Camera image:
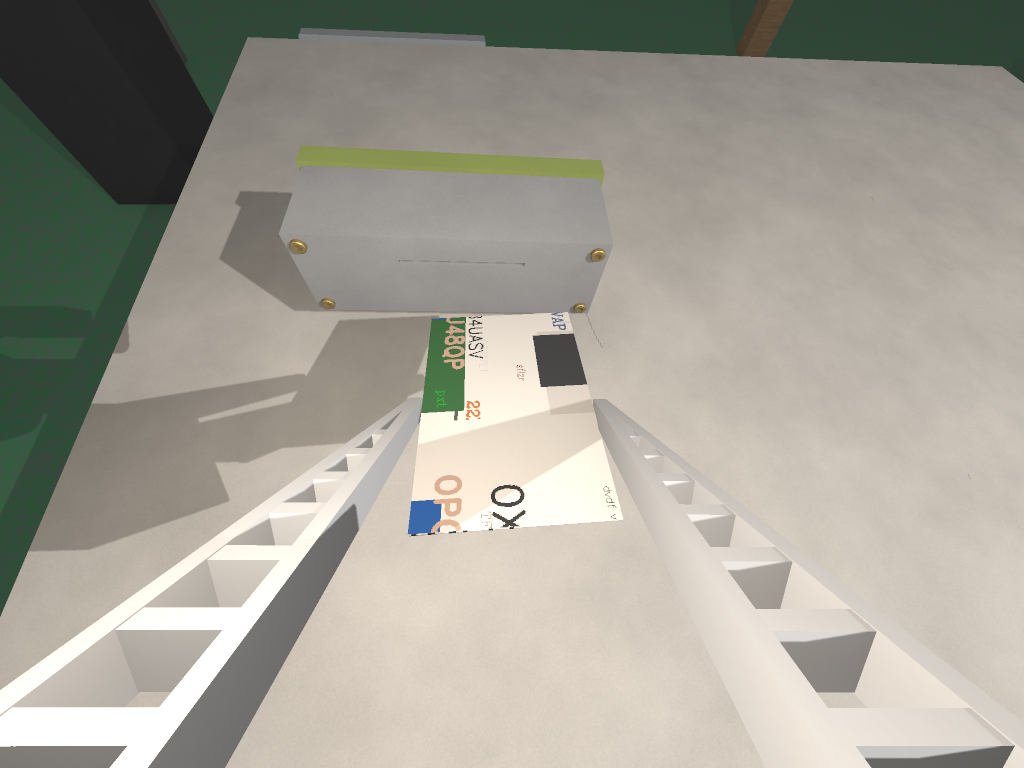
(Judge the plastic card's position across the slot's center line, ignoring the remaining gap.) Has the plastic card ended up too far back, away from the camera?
No
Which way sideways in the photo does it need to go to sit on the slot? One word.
left
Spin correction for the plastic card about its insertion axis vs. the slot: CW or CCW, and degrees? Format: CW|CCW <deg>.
CW 3.7
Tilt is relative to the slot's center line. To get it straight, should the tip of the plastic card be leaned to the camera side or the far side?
Lean it 14.4° to the camera side.
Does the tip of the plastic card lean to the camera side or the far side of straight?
It leans to the far side, by 14.4°.
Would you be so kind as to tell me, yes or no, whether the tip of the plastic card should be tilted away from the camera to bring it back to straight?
No
